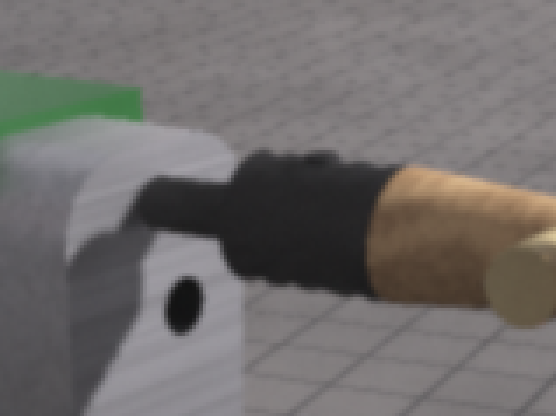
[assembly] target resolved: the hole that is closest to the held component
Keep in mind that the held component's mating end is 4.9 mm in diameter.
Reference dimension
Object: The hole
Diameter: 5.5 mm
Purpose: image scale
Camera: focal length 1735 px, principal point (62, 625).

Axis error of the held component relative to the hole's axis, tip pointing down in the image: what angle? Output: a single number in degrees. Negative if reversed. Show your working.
Tip at (156, 202)
30 mm back along its center line: (455, 243)
If it were straight, that would be at (447, 254)
The difference has a component of 13.4 px up in the image
At about 13.43 px/mm, that's 13.4 / 13.43 = 1.0 mm
Its tail end leans asin(1.0 / 30) = 2° that way, so its tip points down in the image
So: +2
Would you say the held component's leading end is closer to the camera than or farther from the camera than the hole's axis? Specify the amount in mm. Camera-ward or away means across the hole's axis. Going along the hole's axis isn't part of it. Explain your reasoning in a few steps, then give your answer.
Tip at (156, 202), hole at (184, 305)
Gap along the axis ≈ 0.2 mm
Pushed straight in, it lands at (154, 202)
Its miss has a component of 50.3 px closer to the camera
Scale that way ≈ 7.17 px/mm
Offset = 50.3 / 7.17 = 7.0 mm
So: closer, 7.0 mm
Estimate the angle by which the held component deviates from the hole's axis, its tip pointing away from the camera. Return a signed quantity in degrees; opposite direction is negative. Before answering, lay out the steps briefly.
If it were straight, the held component would be seen about 49° from end-on
It's seen about 51° from end-on
Its tail end leans 51 - 49 = 2° farther from the camera, so its tip points closer to the camera
So: -2
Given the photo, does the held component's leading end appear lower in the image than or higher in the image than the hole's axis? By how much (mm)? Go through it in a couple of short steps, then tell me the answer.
Tip at (156, 202), hole at (184, 305)
Gap along the axis ≈ 0.2 mm
Pushed straight in, it lands at (154, 202)
Its miss has a component of 95.3 px up in the image
Scale that way ≈ 11.38 px/mm
Offset = 95.3 / 11.38 = 8.4 mm
So: higher, 8.4 mm
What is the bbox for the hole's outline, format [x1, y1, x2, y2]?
[164, 275, 203, 335]
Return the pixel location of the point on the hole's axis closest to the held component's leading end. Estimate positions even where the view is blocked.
(186, 306)
